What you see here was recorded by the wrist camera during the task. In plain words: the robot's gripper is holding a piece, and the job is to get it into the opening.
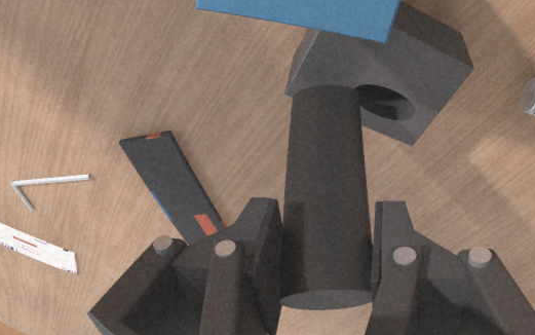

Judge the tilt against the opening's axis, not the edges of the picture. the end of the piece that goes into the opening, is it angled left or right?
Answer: left

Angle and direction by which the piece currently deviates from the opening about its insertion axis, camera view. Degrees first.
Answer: 30° counterclockwise

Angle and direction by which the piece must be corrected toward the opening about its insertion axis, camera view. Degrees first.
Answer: 30° clockwise

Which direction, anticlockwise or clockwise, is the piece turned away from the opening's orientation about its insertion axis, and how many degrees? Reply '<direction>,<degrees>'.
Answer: anticlockwise,30

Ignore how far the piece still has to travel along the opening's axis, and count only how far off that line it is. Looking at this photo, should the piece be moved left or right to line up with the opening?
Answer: It should be moved right.

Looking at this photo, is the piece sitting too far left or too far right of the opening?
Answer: It's sitting too far left.

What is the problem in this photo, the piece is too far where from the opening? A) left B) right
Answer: A

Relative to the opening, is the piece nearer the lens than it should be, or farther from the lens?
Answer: Nearer

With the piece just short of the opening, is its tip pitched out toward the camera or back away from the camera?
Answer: Out toward the camera

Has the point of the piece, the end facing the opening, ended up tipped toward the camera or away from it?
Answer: Toward the camera

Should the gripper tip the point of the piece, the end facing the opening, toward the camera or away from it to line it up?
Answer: Away from it
